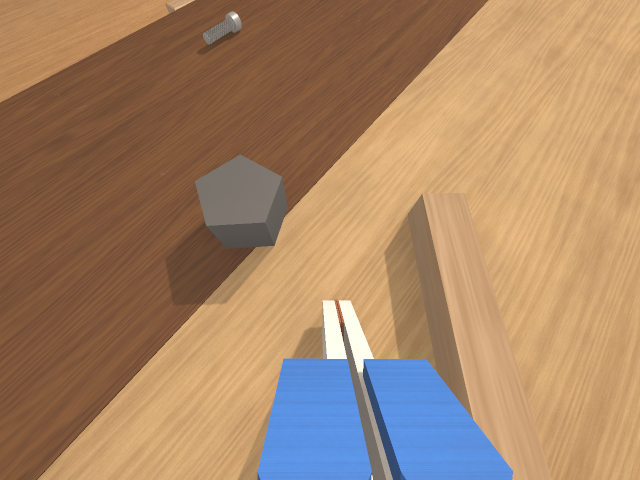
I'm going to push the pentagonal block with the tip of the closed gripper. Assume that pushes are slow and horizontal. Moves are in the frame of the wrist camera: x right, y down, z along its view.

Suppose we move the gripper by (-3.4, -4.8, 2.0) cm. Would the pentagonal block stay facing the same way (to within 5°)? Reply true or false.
false
